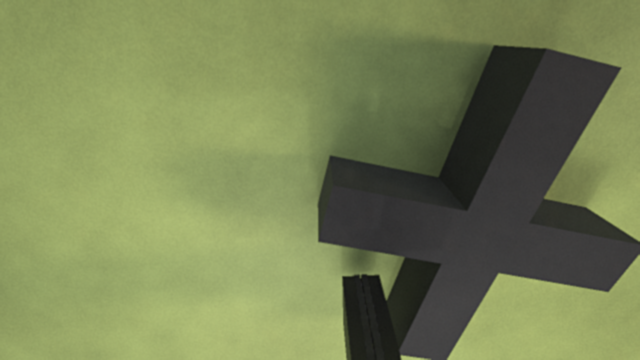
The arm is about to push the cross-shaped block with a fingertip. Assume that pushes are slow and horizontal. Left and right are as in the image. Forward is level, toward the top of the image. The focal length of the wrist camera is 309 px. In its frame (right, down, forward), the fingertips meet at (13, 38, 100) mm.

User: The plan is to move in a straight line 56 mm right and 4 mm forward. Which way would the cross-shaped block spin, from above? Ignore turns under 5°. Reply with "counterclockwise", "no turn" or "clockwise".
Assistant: counterclockwise
